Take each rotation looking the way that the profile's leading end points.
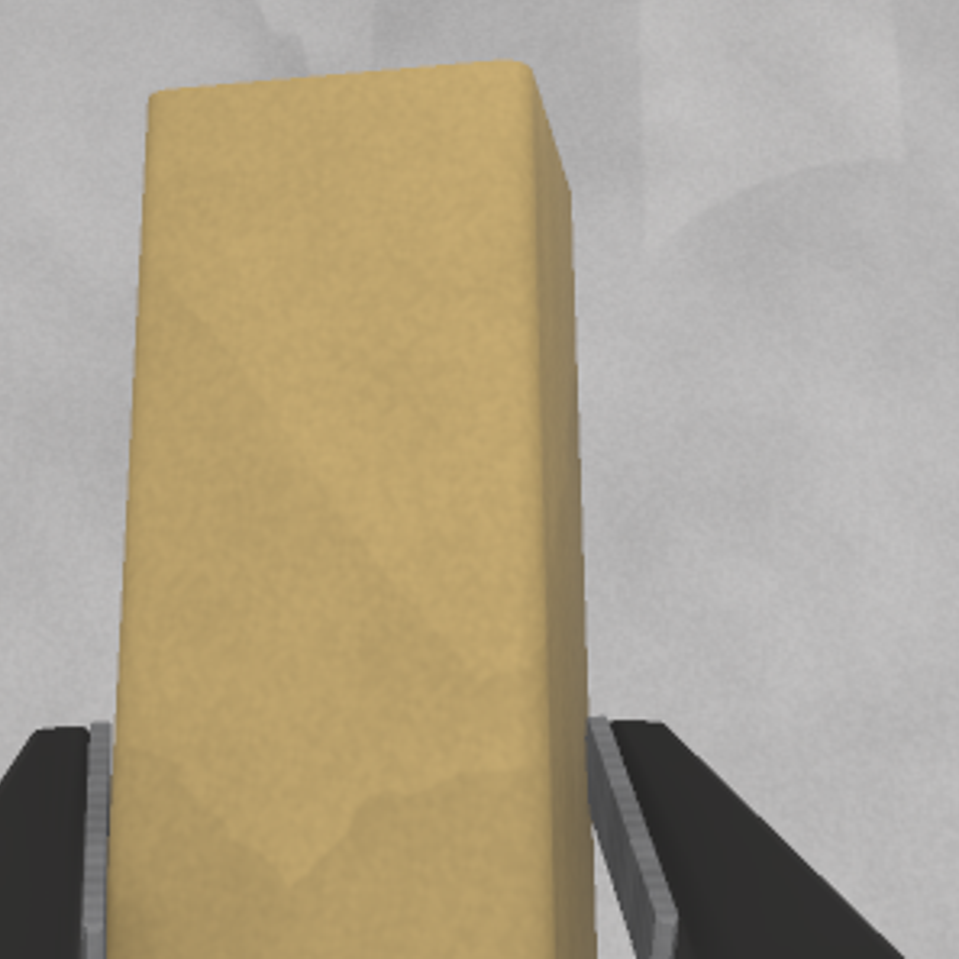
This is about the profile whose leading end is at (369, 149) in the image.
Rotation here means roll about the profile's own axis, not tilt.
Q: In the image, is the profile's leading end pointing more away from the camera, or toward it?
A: away
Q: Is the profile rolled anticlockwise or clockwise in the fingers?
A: anticlockwise
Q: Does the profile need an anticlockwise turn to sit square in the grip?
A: no
